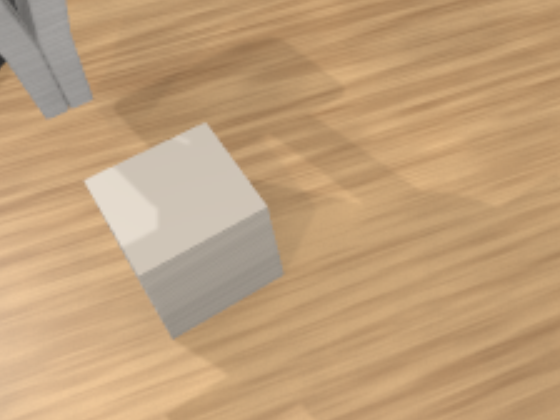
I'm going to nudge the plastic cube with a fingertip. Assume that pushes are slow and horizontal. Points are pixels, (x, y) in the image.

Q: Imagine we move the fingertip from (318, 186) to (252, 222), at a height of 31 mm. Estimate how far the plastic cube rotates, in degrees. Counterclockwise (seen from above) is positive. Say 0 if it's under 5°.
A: -11
